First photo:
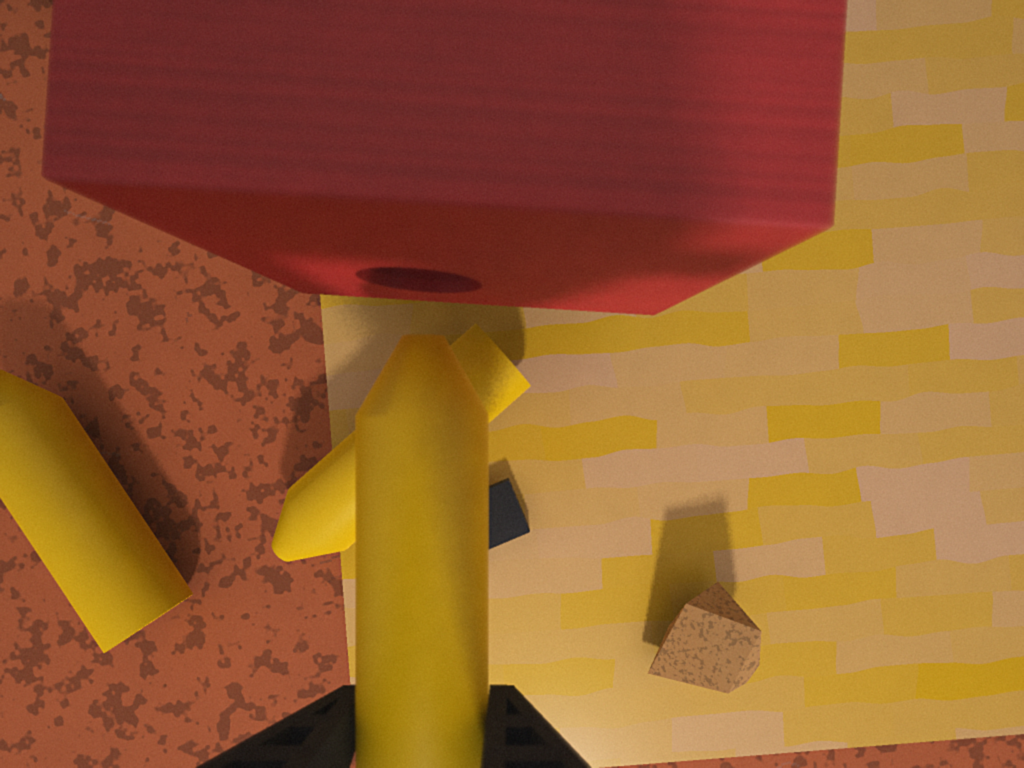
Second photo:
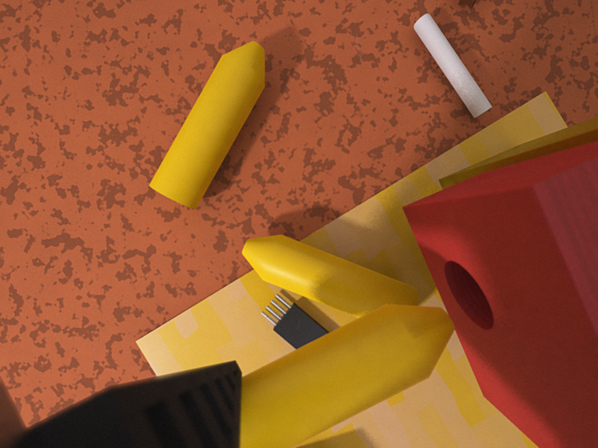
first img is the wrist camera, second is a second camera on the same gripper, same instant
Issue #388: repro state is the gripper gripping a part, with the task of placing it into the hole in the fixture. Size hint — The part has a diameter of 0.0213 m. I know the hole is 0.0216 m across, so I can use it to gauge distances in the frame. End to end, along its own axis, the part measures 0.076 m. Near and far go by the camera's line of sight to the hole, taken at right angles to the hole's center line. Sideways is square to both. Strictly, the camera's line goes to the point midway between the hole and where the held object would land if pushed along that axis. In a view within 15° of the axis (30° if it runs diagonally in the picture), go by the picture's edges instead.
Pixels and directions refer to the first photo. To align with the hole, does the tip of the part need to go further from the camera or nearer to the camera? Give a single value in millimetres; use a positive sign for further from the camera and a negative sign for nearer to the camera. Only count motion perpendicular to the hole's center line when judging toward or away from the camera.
+5.2

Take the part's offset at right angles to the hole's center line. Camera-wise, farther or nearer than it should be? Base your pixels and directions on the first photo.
Nearer

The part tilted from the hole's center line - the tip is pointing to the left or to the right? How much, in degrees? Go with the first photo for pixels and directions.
3.6° left

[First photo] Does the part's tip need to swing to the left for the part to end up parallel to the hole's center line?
no

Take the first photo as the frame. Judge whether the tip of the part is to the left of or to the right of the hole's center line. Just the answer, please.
right

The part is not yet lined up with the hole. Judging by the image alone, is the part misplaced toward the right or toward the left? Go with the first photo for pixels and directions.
Toward the right

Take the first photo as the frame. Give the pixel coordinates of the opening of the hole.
(420, 281)

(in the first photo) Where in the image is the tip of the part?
(423, 336)

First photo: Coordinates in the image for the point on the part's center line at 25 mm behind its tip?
(423, 489)

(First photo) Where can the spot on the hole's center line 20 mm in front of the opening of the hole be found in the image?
(413, 396)

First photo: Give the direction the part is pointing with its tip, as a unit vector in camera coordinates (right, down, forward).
[0.00, -1.00, 0.00]

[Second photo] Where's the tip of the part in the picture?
(446, 318)

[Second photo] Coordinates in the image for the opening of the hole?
(466, 294)

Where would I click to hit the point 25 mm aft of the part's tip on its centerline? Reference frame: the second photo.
(367, 358)

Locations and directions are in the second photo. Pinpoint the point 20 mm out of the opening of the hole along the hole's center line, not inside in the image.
(404, 321)

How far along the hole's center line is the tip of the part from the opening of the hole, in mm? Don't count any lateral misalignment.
9.8 mm

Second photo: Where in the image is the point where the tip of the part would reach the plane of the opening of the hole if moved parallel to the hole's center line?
(478, 304)

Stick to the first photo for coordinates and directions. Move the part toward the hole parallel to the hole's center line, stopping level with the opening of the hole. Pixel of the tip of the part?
(427, 276)

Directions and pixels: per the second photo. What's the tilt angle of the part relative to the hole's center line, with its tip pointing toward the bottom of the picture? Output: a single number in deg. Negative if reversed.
-3.2
